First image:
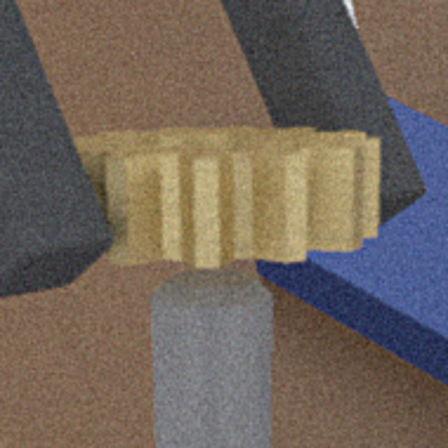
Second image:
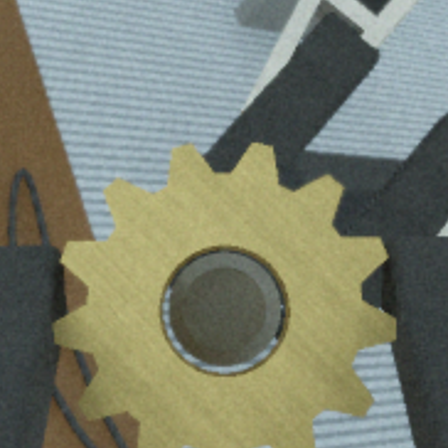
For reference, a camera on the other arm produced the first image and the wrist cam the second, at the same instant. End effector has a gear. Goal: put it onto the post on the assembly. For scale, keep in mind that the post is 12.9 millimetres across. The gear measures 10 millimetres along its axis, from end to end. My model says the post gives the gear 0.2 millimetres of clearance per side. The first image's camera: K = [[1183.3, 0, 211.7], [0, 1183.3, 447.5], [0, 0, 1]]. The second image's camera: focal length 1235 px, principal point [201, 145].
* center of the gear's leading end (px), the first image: [208, 235]
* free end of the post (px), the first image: [210, 278]
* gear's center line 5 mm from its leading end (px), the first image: [207, 186]
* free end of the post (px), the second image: [224, 309]
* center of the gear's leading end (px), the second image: [224, 310]
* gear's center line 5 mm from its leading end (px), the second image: [224, 310]
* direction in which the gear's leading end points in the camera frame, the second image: [0.02, 0.13, 0.99]
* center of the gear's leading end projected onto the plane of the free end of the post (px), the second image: [224, 310]
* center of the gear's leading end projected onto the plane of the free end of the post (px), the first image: [209, 278]

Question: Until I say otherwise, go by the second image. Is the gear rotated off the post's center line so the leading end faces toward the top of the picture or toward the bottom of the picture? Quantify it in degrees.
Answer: 0°

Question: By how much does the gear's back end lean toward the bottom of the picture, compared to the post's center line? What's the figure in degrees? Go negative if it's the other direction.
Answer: 0

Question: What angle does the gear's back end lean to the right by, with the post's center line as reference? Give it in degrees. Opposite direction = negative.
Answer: 0

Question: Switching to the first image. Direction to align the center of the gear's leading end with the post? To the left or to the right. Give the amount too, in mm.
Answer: 0 mm
